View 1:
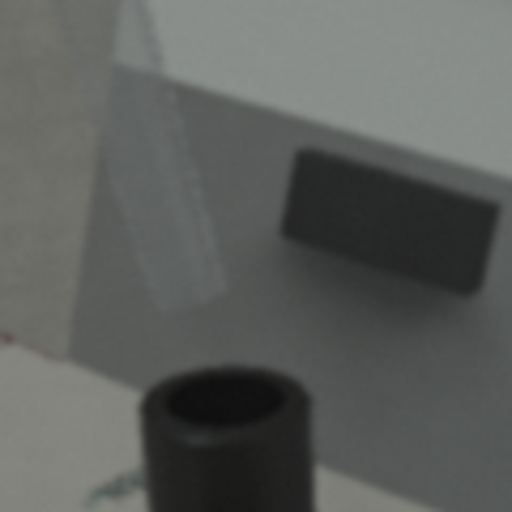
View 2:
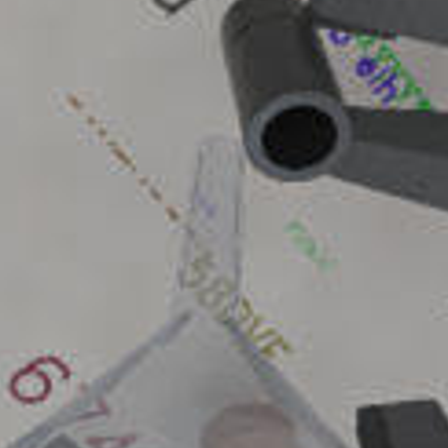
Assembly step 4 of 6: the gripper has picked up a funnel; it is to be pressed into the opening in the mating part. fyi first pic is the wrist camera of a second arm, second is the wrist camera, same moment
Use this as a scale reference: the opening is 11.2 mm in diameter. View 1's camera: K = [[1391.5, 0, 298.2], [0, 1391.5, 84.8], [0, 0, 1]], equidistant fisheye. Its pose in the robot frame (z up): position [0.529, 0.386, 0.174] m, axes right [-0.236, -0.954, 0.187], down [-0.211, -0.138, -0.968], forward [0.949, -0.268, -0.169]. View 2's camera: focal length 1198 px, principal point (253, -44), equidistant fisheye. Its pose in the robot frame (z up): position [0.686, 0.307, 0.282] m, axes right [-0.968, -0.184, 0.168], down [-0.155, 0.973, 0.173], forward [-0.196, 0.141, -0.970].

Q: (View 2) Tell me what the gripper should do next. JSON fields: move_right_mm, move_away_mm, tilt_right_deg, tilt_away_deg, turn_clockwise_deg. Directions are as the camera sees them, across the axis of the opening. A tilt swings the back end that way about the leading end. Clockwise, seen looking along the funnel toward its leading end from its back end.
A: {"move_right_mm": 11.3, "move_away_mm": 4.3, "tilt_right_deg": 11, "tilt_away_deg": -9, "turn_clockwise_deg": 0}
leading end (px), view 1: (191, 295)
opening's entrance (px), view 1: (224, 400)
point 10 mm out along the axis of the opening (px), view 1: (218, 299)
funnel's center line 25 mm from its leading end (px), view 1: (114, 51)
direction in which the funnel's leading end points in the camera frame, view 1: [0.27, 0.95, 0.16]
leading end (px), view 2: (220, 154)
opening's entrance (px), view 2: (299, 138)
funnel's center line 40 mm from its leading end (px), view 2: (198, 392)
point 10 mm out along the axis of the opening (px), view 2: (310, 176)
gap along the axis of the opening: 6 mm
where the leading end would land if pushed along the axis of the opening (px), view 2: (216, 132)
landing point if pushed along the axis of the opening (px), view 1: (194, 350)

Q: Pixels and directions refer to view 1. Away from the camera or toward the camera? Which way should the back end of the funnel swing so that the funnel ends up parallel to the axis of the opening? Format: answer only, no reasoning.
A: toward
